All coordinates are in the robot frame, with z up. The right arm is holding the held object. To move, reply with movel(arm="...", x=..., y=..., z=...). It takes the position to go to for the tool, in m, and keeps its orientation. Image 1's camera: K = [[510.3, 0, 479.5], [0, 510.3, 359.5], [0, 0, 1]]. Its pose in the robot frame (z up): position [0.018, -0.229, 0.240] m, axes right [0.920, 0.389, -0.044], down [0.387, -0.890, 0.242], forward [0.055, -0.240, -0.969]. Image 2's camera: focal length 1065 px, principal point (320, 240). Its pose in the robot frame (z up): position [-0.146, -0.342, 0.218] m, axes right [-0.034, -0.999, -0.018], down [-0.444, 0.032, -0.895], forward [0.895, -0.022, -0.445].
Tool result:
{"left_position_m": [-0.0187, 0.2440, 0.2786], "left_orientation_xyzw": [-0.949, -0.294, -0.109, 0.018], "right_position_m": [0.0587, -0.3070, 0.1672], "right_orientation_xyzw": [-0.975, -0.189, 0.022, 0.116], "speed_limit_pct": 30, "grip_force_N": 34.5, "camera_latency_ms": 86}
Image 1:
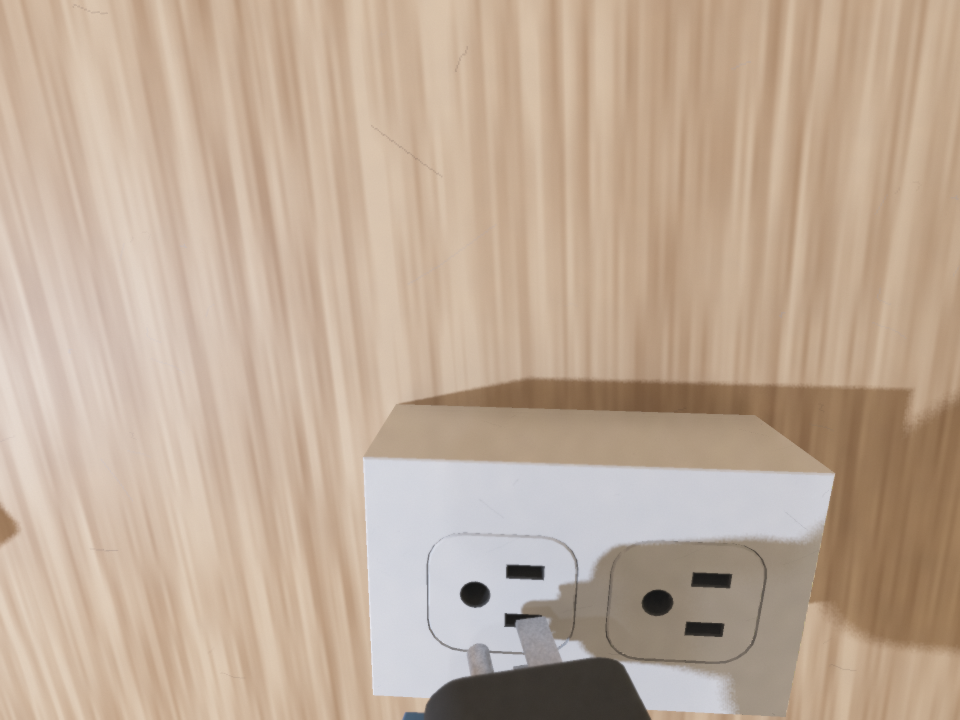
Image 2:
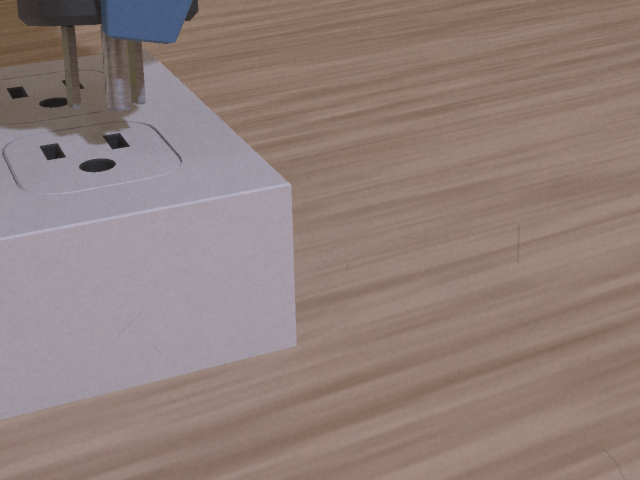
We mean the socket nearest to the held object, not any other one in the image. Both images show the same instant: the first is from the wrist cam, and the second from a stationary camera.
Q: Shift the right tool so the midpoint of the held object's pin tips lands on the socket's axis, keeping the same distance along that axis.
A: movel(arm="right", x=0.0558, y=-0.3022, z=0.1672)
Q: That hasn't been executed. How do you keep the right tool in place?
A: movel(arm="right", x=0.0587, y=-0.3070, z=0.1672)
